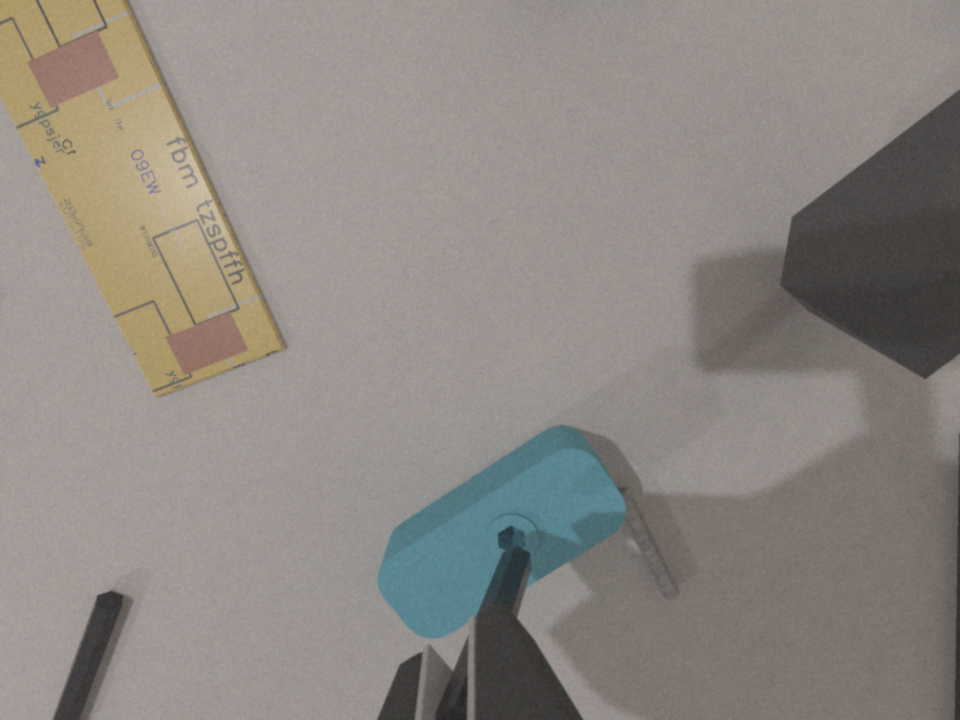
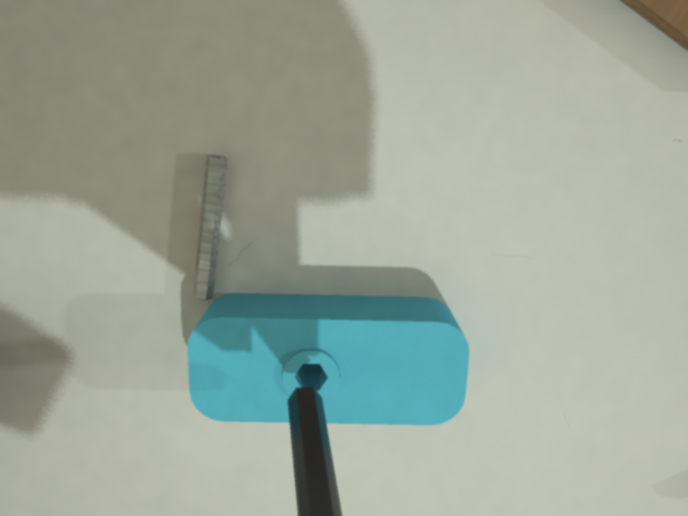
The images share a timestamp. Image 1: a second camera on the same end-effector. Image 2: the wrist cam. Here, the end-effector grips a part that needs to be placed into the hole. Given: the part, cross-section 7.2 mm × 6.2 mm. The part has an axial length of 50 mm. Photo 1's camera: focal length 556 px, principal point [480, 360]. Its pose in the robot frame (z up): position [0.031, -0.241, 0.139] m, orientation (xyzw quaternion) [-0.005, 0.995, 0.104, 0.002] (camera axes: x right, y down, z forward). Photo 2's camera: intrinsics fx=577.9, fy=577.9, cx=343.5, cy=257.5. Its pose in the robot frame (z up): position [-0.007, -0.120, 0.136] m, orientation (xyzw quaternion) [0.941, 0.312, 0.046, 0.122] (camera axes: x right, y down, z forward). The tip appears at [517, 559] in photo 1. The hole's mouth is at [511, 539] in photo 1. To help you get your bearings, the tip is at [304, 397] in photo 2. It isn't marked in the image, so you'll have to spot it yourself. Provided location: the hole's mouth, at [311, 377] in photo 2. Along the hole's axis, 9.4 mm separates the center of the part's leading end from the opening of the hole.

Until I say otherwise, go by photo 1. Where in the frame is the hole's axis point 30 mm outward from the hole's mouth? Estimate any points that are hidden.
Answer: [519, 623]
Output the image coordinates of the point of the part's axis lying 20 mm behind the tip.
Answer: [499, 609]
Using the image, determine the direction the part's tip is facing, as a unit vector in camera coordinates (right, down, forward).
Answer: [0.23, -0.12, 0.97]
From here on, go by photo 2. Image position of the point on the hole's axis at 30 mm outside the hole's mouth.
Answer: [303, 456]
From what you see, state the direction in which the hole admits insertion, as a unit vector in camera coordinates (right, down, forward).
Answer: [-0.01, -0.26, 0.97]
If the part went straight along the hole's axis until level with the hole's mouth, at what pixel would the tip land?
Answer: [306, 376]
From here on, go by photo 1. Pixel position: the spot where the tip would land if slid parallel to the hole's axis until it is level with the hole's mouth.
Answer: [514, 537]
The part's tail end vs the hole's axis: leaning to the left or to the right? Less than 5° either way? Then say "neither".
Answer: Left
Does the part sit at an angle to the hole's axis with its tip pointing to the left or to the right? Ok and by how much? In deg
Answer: Right, 12°
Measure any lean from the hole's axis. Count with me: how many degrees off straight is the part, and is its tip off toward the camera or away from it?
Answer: 6 degrees, away from the camera.
